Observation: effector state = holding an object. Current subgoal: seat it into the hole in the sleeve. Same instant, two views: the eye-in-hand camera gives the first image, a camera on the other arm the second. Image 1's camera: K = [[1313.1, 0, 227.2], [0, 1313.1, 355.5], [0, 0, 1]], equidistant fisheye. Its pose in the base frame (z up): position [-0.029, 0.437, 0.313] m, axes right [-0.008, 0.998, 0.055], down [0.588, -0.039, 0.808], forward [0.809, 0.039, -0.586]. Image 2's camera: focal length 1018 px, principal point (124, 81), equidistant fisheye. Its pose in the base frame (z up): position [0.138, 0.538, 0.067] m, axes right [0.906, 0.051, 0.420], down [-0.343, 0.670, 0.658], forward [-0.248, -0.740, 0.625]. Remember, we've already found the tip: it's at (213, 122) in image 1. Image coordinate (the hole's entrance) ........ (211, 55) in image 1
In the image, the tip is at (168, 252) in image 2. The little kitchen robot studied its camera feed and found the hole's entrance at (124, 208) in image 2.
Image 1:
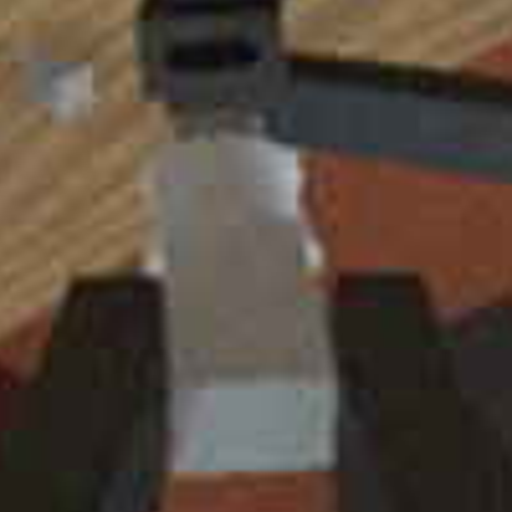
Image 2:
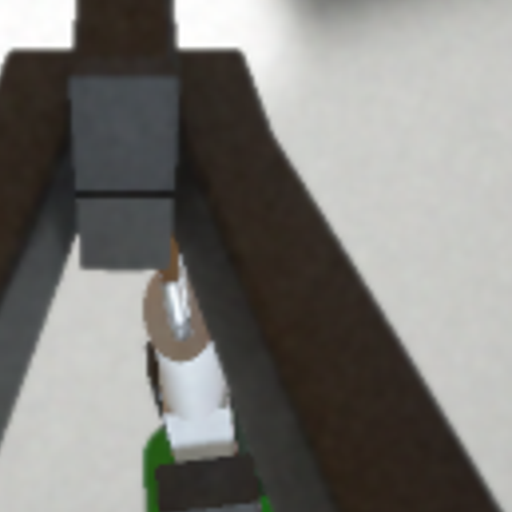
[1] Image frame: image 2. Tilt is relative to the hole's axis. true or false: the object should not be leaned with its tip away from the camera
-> true

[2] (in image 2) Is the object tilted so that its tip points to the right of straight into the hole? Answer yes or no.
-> no

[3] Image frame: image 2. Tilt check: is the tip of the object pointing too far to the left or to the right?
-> left
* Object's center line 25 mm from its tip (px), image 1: (226, 217)
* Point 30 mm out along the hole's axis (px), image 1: (208, 123)
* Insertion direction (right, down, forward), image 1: [0.00, -0.49, 0.87]
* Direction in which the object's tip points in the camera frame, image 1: [-0.07, -0.61, 0.79]
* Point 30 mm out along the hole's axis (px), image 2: (124, 318)
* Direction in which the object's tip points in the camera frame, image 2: [-0.15, -0.74, -0.66]
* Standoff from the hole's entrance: 11.0 mm
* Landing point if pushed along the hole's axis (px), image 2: (170, 208)
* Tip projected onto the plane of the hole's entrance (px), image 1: (214, 97)
